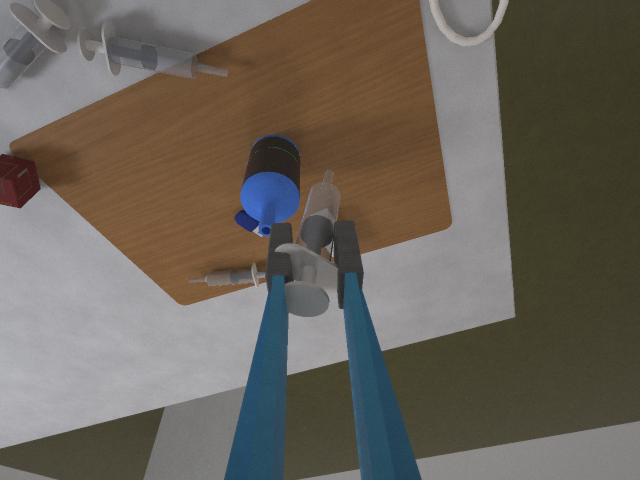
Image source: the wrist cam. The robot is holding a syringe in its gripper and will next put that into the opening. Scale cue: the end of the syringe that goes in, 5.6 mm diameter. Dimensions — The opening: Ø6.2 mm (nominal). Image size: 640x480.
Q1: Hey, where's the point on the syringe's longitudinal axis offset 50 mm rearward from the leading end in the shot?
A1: (317, 230)
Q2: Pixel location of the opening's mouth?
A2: (266, 230)
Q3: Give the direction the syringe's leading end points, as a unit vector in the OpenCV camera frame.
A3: [0.13, -0.66, 0.74]
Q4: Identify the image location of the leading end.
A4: (329, 172)
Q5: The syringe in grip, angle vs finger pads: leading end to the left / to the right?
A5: right
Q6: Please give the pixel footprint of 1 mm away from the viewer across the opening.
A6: 1.2
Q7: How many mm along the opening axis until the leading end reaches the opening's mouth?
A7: 1.0 mm
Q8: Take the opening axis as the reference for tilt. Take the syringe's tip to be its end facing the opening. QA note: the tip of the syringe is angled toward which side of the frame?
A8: Right
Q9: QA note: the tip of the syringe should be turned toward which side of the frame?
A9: Left
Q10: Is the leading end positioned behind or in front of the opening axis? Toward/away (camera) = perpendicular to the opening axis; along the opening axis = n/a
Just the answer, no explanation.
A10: in front
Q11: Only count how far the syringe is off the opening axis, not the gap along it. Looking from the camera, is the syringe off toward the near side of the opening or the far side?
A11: Near side
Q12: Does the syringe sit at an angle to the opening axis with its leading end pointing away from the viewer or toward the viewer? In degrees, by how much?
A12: toward, 1°
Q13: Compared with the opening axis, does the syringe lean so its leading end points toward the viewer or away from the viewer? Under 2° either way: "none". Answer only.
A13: none
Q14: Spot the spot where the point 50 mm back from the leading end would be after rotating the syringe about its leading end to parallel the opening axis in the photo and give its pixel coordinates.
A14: (336, 230)
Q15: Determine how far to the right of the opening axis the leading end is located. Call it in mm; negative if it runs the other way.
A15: +36.7
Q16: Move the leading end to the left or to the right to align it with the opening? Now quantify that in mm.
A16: left, 36.7 mm
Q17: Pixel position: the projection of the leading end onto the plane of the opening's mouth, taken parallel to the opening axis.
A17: (329, 171)
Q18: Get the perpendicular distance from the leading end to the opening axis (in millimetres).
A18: 57.8 mm
